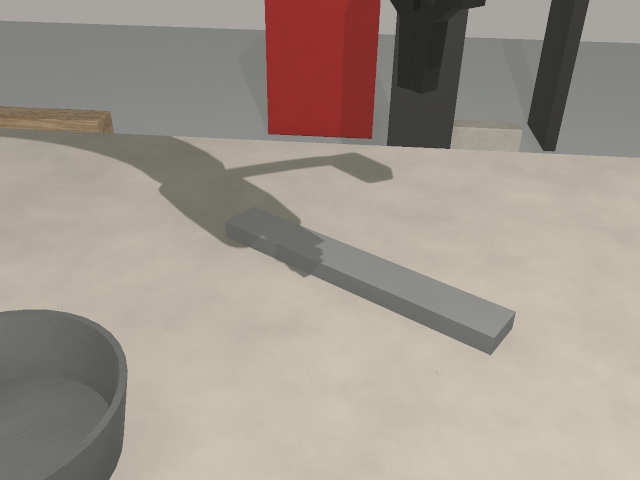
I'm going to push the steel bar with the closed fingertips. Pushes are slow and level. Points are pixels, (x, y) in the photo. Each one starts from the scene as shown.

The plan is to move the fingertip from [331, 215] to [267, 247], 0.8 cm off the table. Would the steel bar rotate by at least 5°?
Yes.

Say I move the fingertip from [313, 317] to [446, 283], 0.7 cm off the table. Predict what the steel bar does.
It slides, and turns counterclockwise by about 20° (seen from above).

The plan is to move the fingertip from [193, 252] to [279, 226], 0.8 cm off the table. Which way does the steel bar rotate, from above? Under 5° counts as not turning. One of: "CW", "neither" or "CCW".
CW

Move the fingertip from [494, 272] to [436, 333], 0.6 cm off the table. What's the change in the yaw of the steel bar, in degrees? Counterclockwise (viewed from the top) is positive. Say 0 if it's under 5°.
-20

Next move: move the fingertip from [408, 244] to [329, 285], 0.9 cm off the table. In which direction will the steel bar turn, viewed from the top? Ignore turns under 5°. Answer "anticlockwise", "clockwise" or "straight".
clockwise

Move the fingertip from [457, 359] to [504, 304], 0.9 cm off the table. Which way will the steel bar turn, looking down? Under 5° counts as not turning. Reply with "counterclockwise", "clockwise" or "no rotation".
counterclockwise

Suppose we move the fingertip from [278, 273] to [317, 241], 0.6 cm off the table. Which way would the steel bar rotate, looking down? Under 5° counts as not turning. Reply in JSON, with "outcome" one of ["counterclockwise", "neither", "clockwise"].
{"outcome": "clockwise"}

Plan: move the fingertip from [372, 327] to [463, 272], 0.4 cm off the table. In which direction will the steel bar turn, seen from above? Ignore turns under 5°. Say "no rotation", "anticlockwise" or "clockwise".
anticlockwise

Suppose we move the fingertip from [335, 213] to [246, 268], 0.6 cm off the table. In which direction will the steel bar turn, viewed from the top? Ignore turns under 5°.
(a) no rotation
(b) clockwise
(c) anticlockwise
c

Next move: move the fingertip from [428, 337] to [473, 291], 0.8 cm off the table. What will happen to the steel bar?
It slides, and turns counterclockwise by about 20° (seen from above).
